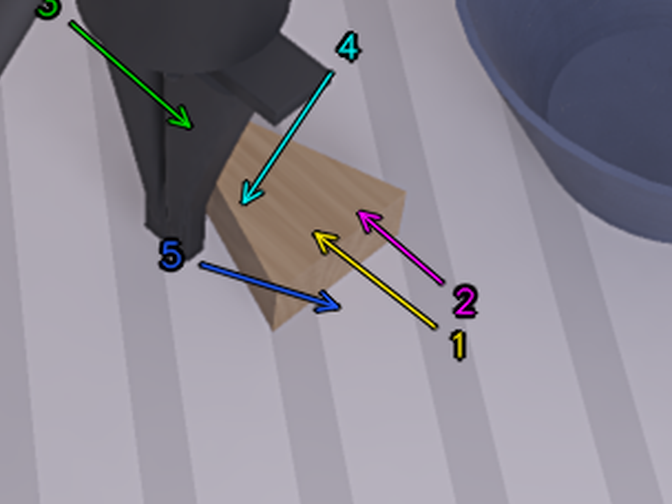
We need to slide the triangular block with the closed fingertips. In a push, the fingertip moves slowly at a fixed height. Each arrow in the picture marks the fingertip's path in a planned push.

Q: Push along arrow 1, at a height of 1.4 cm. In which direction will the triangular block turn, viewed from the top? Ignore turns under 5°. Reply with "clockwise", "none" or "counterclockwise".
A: none
